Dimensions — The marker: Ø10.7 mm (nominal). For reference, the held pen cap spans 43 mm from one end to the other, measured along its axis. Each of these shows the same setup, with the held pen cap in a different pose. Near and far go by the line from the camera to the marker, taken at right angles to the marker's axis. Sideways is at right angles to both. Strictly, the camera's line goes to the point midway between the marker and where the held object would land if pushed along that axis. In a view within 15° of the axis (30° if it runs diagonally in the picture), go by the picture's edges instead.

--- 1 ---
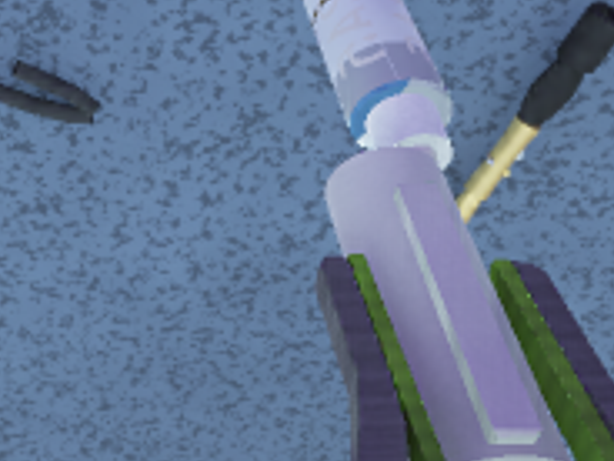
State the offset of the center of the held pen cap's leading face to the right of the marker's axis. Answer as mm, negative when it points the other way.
-5.9
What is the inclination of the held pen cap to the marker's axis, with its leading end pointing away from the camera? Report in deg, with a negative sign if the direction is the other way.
0
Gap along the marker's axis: 1.8 mm

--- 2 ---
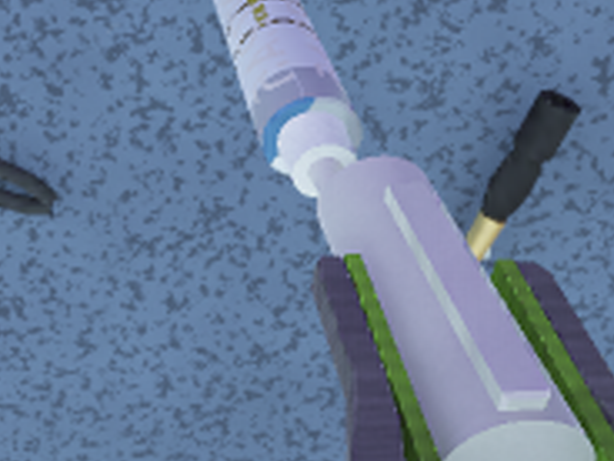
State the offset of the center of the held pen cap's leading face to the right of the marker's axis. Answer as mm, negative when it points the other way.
+4.4
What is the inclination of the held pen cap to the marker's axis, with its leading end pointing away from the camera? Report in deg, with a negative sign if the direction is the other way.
-2
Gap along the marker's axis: 2.1 mm

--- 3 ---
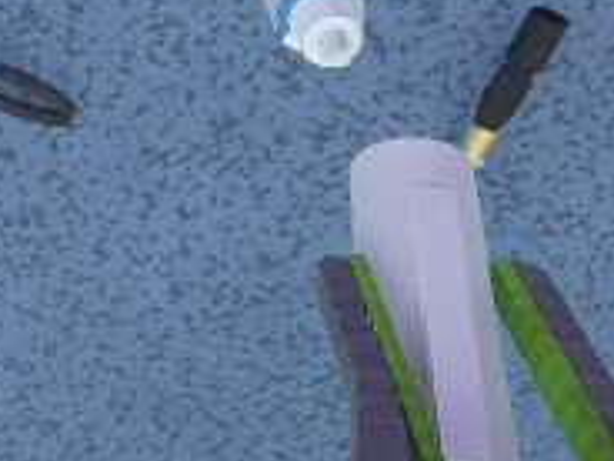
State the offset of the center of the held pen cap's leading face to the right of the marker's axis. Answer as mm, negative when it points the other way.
+1.9
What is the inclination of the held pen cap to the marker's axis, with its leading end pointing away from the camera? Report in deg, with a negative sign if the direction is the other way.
-13
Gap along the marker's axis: 26.4 mm

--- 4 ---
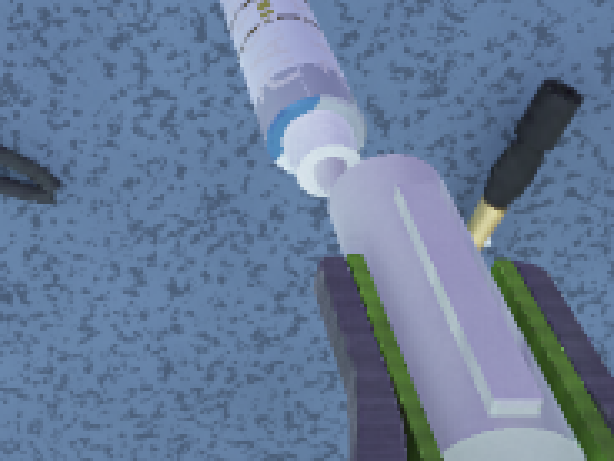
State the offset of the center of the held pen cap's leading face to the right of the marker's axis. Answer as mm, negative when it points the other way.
+5.6
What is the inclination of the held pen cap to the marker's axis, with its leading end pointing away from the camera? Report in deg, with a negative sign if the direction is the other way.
0
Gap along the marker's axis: 2.3 mm

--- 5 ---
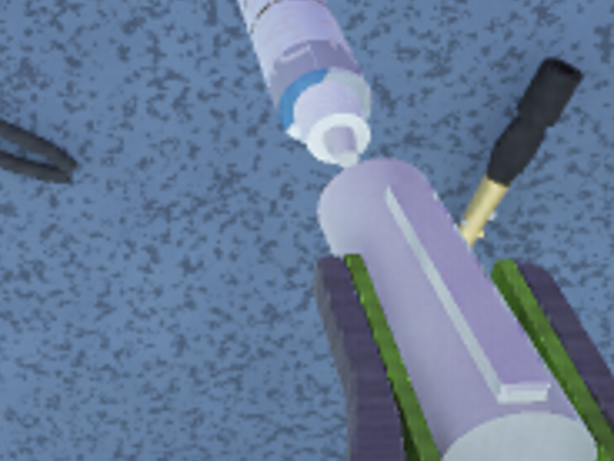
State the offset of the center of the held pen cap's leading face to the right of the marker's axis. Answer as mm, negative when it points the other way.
+0.9
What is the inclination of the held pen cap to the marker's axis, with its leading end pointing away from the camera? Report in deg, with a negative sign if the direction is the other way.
+2
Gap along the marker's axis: 12.4 mm

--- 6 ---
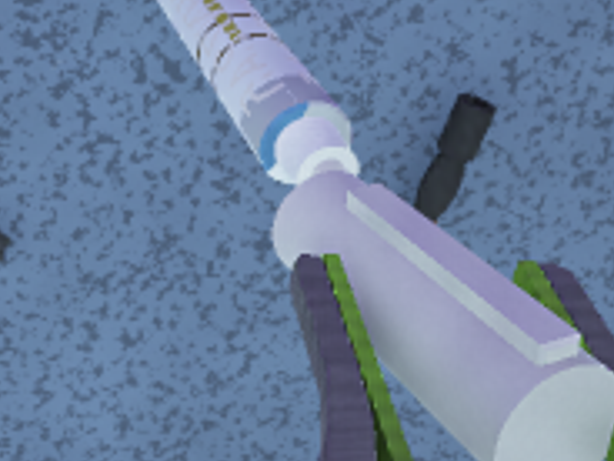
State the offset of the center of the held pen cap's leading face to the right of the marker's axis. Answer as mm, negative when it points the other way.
-4.6
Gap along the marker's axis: 6.0 mm

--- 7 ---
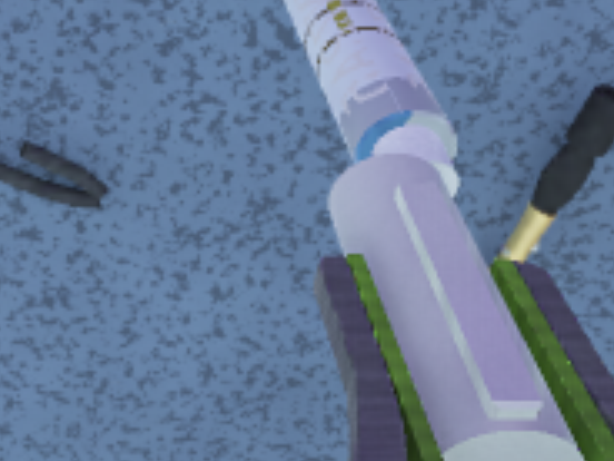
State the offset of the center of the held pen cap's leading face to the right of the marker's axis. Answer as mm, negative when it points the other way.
-5.3
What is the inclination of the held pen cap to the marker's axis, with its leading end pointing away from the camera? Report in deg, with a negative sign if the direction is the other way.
-1
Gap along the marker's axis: 0.4 mm

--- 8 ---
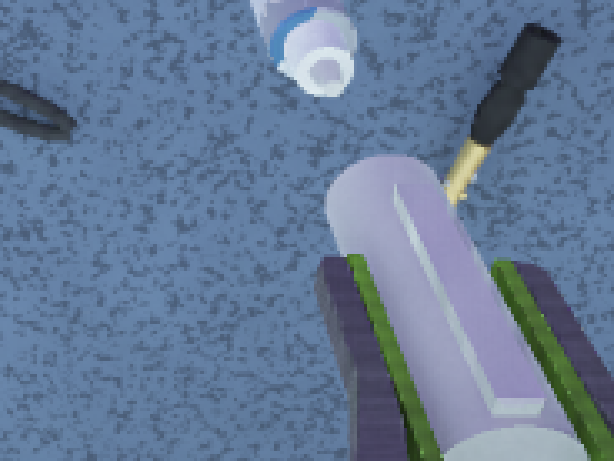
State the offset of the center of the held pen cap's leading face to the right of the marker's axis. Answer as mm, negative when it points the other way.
0.0
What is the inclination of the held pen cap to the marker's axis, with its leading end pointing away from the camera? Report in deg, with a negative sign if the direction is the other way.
0
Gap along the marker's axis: 27.0 mm
